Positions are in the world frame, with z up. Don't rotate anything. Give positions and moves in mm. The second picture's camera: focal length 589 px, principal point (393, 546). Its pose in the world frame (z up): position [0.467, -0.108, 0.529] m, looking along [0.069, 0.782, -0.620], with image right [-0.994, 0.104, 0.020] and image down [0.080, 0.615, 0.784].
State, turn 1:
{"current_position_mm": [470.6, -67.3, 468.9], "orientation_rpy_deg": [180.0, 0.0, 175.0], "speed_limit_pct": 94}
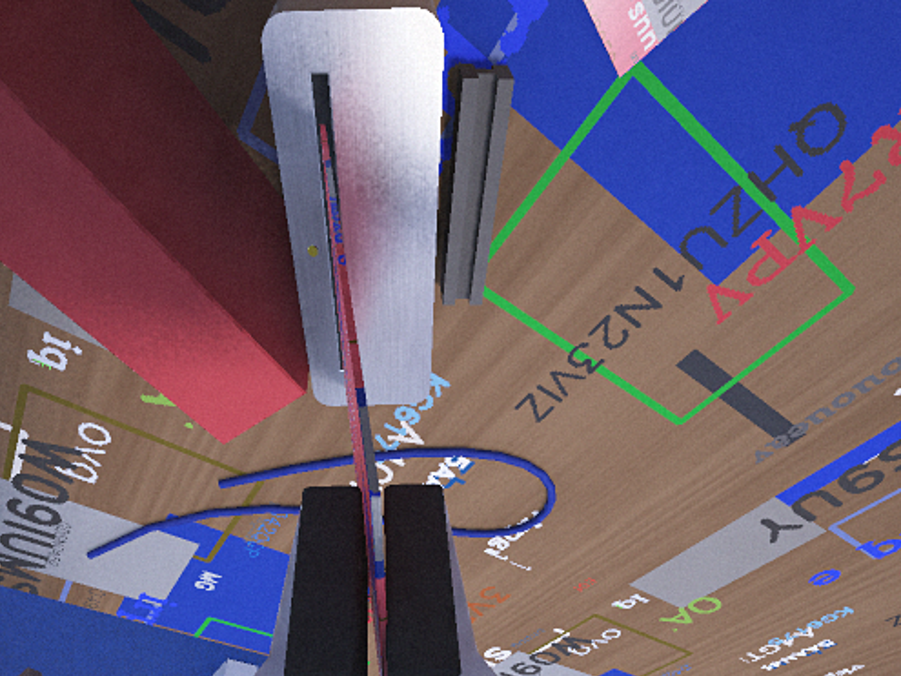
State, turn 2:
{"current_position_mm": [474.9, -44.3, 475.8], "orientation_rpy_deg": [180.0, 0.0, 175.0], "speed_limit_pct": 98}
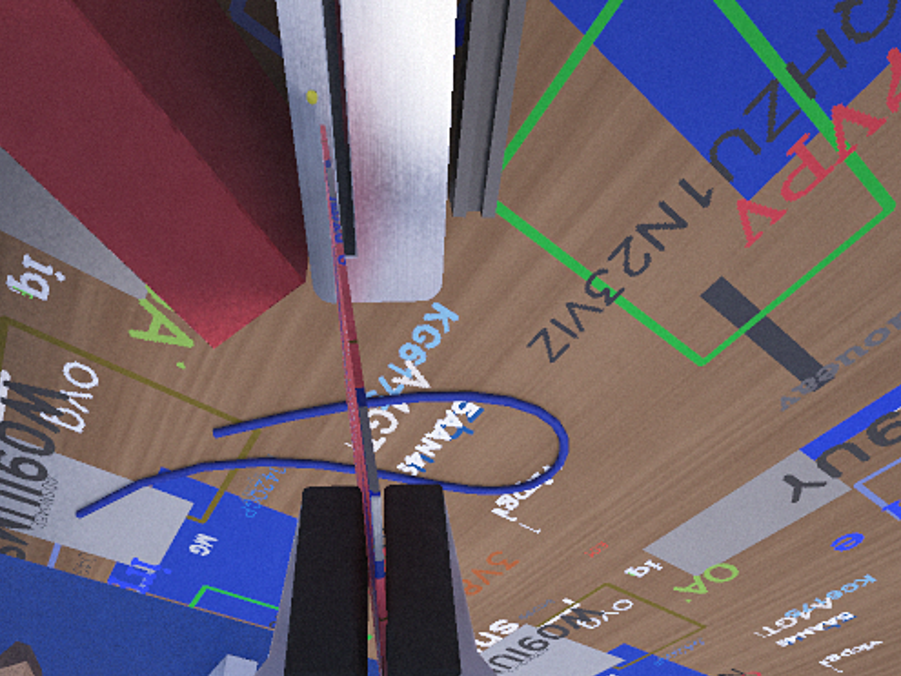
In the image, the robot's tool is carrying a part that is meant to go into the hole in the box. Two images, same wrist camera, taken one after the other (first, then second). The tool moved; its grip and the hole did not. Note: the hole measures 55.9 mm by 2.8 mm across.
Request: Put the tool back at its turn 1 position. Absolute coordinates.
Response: [470.6, -67.3, 468.9]
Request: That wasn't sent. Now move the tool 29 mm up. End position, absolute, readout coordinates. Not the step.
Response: [474.9, -44.3, 504.8]
